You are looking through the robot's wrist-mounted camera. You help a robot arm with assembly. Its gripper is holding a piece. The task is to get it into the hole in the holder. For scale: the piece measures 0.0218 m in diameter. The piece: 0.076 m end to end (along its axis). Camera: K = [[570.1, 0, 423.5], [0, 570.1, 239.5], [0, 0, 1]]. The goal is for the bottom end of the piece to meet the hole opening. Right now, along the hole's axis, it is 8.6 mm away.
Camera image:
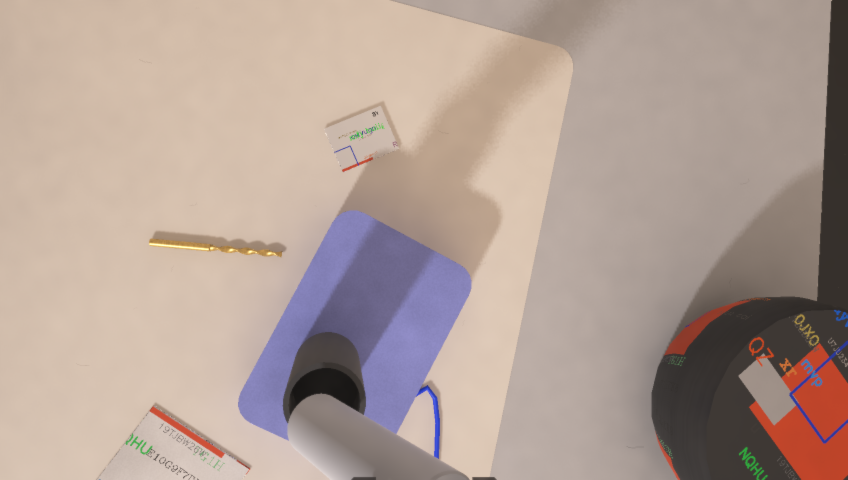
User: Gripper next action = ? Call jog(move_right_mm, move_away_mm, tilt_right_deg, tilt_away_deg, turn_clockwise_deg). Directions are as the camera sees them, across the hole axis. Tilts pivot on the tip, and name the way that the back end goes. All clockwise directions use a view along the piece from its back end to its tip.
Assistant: jog(2.5, -5.0, -27, 1, 0)
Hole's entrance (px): (324, 403)
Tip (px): (316, 424)
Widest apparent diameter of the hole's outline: 73 px
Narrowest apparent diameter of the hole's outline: 69 px
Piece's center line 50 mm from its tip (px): (389, 476)
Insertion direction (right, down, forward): [-0.15, -0.03, 0.99]
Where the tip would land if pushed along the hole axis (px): (317, 416)
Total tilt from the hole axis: 27 degrees
